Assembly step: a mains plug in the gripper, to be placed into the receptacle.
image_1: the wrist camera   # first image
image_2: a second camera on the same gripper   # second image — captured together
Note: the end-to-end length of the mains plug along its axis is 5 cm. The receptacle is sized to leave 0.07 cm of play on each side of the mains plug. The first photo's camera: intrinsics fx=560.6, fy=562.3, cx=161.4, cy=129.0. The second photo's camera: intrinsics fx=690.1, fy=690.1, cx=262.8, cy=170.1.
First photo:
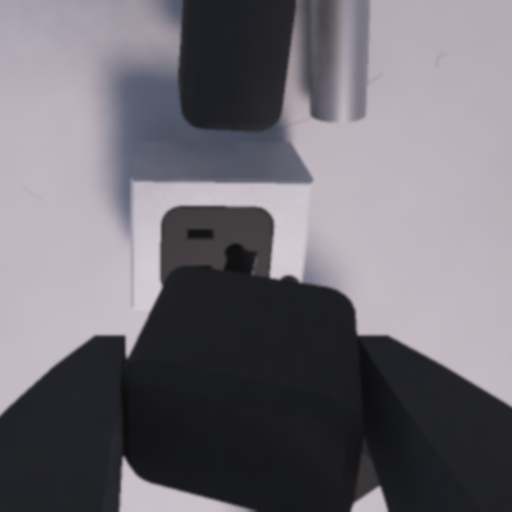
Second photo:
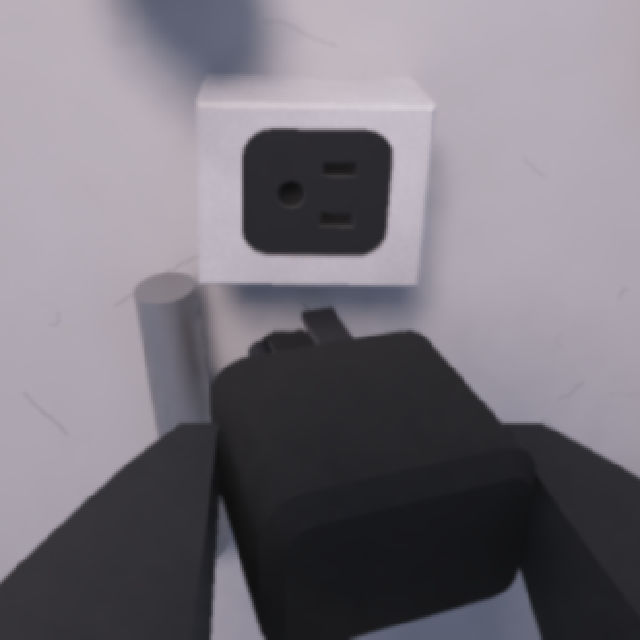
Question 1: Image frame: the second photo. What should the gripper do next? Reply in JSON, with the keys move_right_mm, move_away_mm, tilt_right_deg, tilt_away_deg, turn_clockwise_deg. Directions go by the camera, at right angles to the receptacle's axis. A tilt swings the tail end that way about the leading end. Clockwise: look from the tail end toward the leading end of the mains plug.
{"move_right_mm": 9.4, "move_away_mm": -15.0, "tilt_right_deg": -16, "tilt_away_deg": -3, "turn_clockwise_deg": 1}
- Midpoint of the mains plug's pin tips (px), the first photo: (264, 278)
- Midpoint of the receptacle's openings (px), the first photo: (216, 252)
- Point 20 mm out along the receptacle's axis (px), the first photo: (222, 292)
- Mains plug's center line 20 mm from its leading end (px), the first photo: (253, 333)
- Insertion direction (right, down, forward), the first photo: [0.00, -0.33, 0.94]
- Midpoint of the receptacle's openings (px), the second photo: (316, 194)
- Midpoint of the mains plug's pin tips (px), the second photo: (289, 344)
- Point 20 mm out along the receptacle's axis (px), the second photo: (323, 230)
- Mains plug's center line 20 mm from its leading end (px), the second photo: (326, 412)
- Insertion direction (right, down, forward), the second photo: [0.00, -0.33, 0.94]
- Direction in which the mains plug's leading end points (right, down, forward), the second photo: [-0.27, -0.33, 0.90]
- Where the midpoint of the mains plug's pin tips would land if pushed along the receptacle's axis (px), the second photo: (283, 256)
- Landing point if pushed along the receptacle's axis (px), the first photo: (242, 205)
